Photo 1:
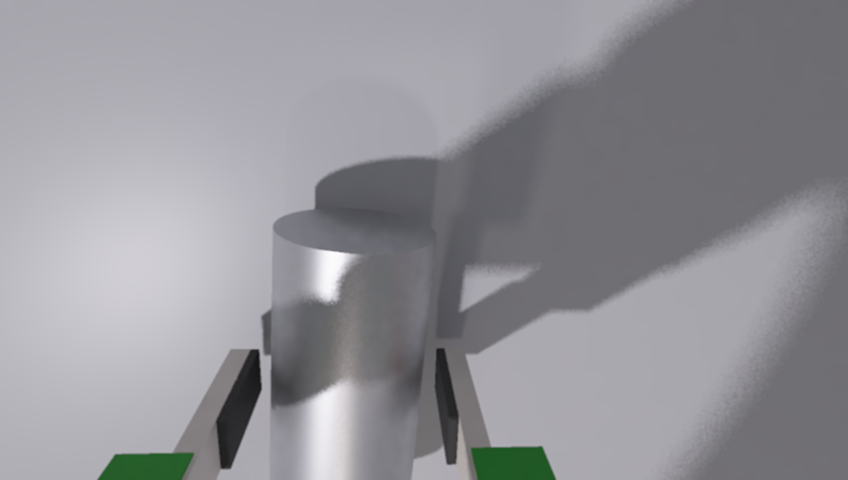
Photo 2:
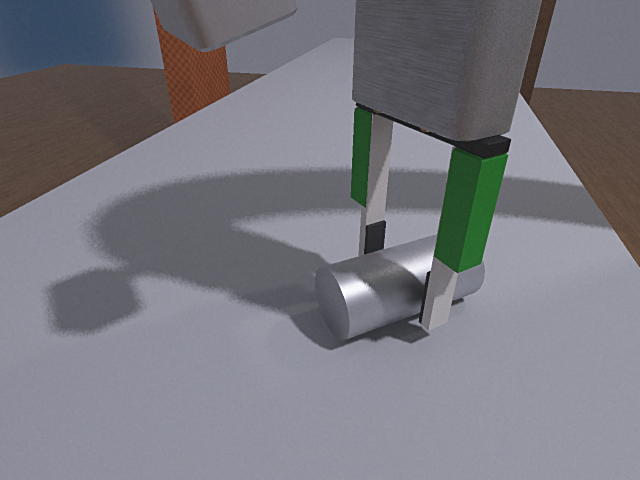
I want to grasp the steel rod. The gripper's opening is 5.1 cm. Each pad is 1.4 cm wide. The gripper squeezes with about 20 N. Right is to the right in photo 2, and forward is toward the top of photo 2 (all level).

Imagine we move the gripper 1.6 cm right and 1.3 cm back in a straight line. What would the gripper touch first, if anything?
The steel rod
